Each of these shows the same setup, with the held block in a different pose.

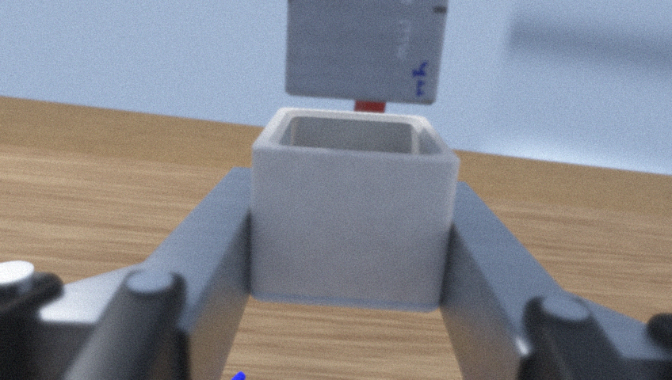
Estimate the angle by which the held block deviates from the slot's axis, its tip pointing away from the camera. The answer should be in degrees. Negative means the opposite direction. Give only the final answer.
0
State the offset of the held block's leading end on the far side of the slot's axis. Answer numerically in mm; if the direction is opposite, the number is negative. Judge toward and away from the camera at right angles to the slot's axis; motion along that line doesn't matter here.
0
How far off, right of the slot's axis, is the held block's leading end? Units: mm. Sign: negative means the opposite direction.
0
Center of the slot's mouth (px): (354,128)
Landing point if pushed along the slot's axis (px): (354,128)
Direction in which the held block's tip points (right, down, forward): [-0.06, 0.95, 0.31]

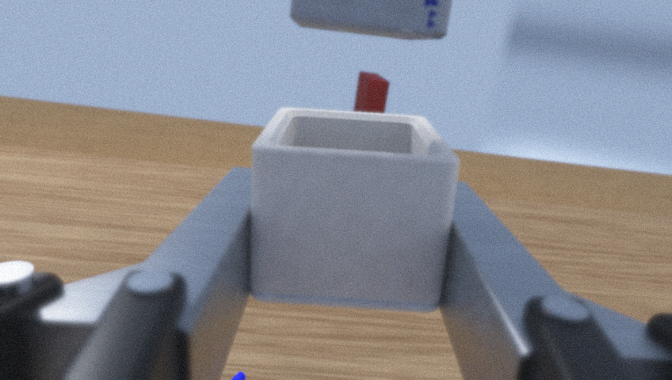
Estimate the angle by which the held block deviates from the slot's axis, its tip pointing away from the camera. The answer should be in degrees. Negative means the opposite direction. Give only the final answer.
-3
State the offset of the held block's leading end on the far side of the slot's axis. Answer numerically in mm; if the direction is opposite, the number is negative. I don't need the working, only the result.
0
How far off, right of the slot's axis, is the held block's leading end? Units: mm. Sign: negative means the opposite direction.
0
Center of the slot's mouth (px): (354,128)
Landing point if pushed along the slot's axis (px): (354,128)
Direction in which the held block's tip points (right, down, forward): [-0.11, 0.96, 0.27]

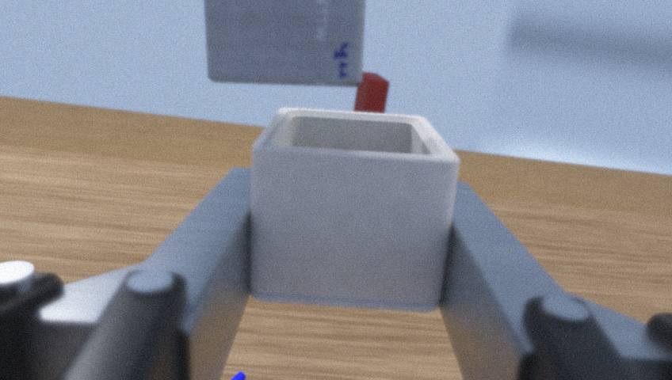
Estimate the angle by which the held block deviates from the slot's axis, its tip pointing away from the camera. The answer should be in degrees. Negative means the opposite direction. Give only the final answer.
1
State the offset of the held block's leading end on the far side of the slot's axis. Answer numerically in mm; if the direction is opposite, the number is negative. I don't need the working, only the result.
0
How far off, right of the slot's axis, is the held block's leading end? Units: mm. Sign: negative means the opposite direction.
-12
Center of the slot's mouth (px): (354,128)
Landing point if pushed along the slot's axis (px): (291,125)
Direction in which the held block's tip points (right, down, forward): [-0.03, 0.94, 0.33]

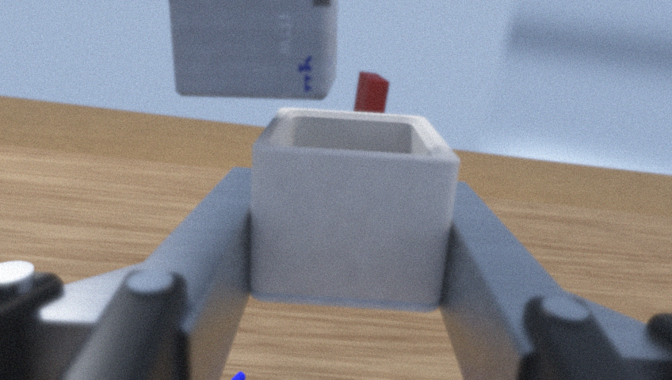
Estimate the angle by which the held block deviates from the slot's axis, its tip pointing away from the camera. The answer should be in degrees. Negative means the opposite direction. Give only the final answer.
0
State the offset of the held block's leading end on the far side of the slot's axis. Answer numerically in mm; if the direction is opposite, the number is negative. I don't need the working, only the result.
0
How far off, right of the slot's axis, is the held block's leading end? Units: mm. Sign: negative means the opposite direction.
-17
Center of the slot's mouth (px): (354,128)
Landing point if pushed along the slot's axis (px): (265,124)
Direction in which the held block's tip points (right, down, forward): [-0.02, 0.95, 0.31]

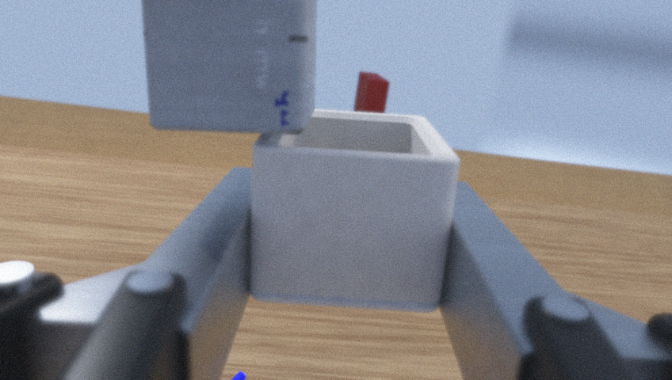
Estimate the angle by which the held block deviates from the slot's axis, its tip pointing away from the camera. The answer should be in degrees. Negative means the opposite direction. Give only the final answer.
-3
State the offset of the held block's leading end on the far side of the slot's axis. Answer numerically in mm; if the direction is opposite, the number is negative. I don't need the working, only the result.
-2
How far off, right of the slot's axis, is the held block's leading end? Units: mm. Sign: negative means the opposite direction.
-21
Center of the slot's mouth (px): (354,128)
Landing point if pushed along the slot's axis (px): (244,125)
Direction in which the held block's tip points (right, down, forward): [-0.03, 0.96, 0.27]

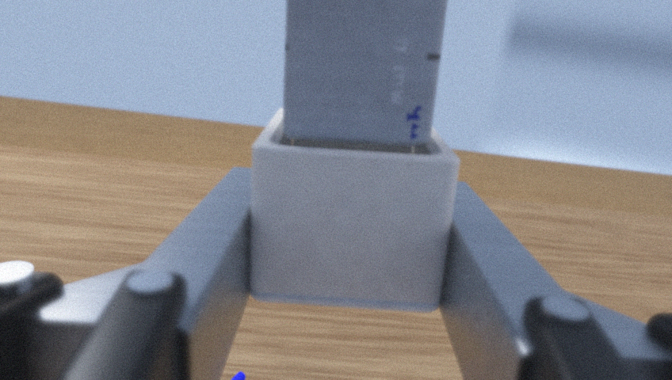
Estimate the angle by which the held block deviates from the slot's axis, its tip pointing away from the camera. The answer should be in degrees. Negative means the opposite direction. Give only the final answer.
0
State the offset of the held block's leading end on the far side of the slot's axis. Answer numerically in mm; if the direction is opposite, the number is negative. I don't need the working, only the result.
0
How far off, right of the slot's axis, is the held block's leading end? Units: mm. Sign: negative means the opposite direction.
0
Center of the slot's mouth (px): (354,128)
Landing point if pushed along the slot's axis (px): (354,128)
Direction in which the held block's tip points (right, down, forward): [-0.06, 0.95, 0.32]

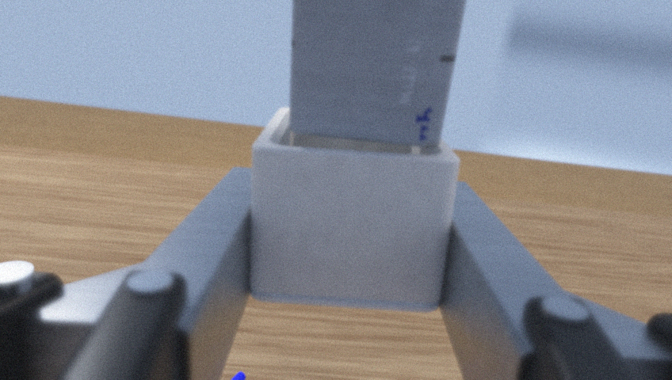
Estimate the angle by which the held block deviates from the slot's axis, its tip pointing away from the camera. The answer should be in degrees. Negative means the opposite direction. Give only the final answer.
10
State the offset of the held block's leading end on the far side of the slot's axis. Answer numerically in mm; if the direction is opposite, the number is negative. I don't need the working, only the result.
-2
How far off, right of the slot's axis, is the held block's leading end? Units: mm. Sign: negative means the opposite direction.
2
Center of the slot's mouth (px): (354,128)
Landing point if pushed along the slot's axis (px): (365,131)
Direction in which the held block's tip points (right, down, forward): [-0.07, 0.87, 0.48]

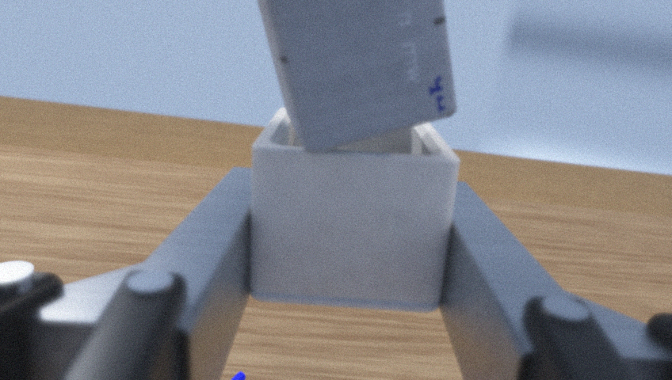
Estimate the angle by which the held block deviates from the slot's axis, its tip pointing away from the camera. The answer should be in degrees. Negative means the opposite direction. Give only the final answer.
6
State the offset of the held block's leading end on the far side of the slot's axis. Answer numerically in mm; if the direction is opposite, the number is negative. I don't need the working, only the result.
-6
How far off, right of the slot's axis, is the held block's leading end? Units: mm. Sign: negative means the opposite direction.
1
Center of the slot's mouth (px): (354,128)
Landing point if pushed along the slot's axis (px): (359,135)
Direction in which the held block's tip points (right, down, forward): [0.22, 0.90, 0.39]
